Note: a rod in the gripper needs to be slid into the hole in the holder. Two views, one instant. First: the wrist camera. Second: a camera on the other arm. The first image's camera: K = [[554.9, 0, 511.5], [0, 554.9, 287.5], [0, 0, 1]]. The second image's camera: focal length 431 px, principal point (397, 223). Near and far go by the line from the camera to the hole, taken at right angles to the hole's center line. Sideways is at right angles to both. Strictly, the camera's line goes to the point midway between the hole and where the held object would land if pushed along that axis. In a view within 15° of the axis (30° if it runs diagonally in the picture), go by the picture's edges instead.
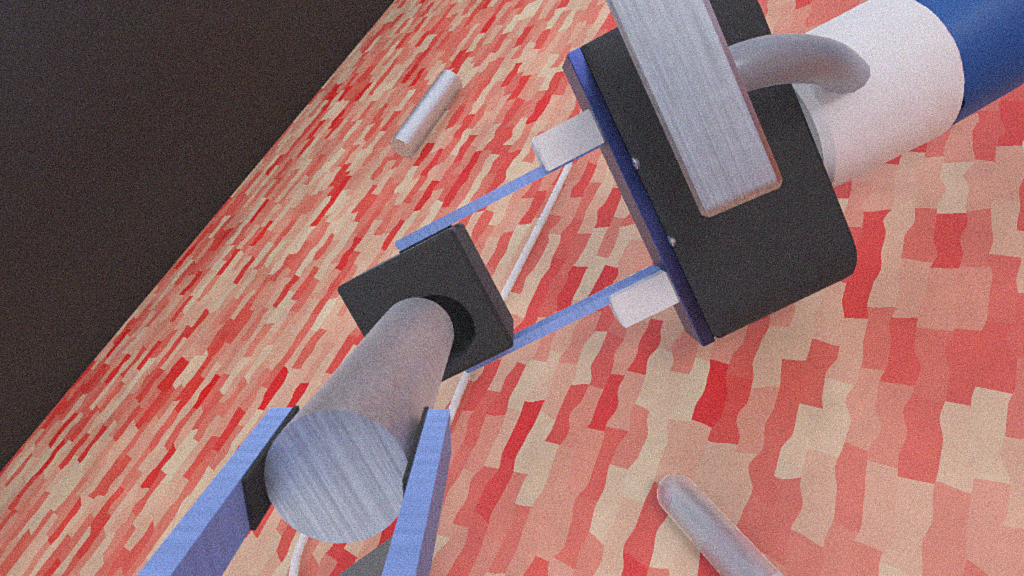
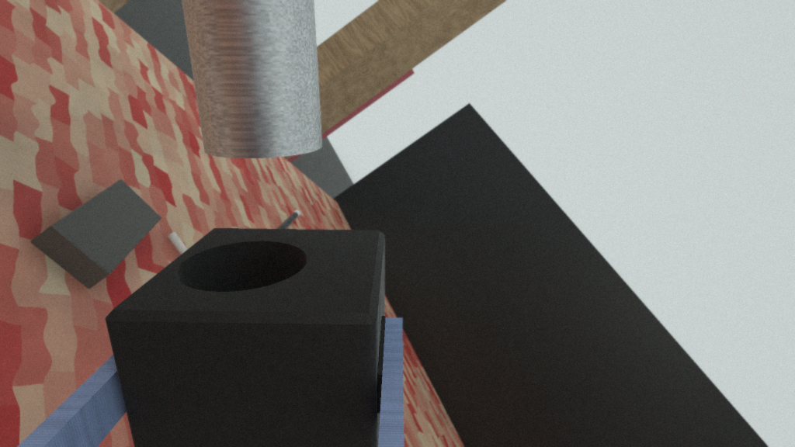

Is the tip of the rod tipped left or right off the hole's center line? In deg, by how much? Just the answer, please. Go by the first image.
Left, 1 degree
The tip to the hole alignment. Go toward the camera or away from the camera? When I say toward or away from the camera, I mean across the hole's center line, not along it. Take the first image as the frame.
Away
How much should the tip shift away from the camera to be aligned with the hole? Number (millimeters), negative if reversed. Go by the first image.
5.1
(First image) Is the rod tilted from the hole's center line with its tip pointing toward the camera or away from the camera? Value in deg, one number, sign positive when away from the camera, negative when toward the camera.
1
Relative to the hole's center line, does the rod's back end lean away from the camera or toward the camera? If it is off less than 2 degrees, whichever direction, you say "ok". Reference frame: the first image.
ok
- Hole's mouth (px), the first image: (437, 332)
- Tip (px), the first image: (417, 333)
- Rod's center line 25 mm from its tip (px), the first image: (405, 354)
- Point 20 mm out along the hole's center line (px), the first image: (429, 346)
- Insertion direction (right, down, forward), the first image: [0.00, -0.18, 0.98]
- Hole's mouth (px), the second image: (244, 263)
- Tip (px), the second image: (265, 147)
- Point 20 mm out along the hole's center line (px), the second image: (236, 186)
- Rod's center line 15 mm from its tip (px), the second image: (258, 78)
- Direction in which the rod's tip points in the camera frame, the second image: [0.00, 0.94, 0.34]
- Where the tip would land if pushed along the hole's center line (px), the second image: (275, 264)
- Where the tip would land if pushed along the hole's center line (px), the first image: (429, 314)
